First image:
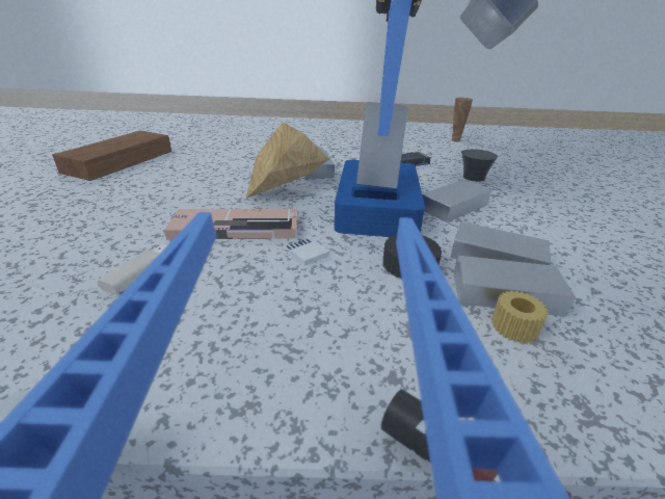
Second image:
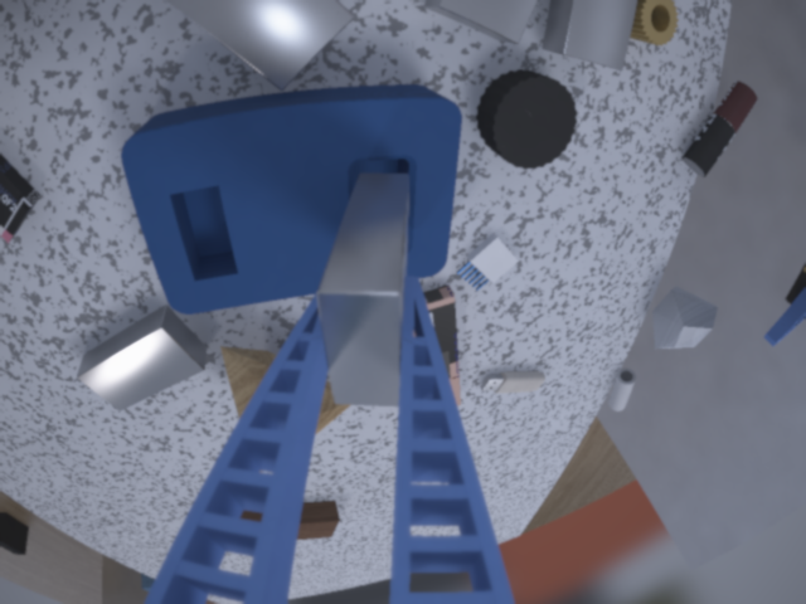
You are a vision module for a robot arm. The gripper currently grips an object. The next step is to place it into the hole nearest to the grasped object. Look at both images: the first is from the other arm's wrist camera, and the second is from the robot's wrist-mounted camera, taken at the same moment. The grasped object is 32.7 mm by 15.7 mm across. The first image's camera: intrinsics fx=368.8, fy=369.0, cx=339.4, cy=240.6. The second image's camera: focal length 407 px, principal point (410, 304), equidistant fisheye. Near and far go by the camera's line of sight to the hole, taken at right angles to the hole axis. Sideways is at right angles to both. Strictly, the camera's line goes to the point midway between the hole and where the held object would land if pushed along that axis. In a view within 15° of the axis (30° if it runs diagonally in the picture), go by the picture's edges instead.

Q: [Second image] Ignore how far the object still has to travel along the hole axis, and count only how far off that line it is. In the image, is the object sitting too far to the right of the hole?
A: No

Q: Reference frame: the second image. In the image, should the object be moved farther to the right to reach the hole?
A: Yes

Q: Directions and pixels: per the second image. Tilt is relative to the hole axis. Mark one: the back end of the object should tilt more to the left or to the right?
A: right

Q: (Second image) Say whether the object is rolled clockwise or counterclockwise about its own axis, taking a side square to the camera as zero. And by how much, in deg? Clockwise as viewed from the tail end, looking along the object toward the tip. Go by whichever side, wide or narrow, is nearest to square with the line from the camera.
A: counterclockwise, 8.9°

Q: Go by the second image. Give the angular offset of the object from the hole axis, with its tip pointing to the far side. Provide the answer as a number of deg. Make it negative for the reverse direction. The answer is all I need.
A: 9.9

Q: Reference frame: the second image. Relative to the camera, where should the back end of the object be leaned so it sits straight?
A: Away from the camera
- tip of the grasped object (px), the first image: (376, 185)
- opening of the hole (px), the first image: (375, 193)
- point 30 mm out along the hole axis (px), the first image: (378, 157)
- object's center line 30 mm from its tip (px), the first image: (381, 148)
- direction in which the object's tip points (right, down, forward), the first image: [-0.11, 0.97, 0.23]
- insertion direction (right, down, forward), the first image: [-0.03, 0.86, 0.51]
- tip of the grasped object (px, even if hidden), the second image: (384, 219)
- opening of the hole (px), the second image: (382, 210)
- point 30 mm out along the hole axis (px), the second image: (407, 258)
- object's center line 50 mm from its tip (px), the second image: (369, 316)
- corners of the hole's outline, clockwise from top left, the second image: (353, 164), (411, 160), (407, 251), (356, 257)
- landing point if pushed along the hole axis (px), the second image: (380, 211)
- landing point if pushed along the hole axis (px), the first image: (375, 192)

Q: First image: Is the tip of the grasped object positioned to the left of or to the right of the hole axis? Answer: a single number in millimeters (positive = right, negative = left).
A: 0

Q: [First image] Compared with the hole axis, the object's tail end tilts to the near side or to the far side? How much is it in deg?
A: far side, 17.8°

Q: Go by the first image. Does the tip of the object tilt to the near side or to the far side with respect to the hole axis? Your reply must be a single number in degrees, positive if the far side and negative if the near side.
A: -17.8
